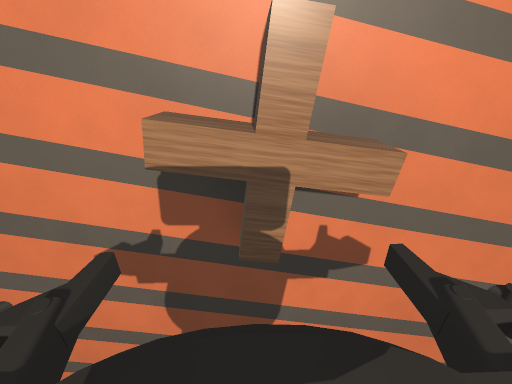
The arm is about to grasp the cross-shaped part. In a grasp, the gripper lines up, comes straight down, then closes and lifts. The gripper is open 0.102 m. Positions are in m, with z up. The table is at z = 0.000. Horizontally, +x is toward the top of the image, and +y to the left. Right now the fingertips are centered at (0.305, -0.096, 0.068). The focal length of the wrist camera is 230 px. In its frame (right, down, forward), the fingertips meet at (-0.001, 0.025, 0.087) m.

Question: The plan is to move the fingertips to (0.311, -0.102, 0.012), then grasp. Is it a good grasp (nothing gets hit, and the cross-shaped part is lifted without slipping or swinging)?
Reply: No.

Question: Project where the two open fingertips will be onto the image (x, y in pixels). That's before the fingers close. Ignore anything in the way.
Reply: (174, 186) and (346, 182)

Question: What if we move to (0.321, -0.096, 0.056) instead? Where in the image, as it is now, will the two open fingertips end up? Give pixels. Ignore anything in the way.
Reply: (124, 209) and (378, 202)

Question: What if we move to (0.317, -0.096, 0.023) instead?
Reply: (155, 186) and (346, 181)
